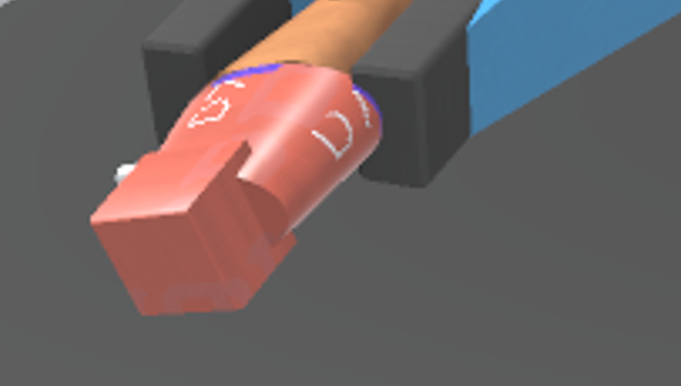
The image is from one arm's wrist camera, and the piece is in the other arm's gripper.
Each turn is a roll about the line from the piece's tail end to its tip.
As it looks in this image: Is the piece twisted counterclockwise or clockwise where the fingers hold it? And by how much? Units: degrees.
Counterclockwise, 17°
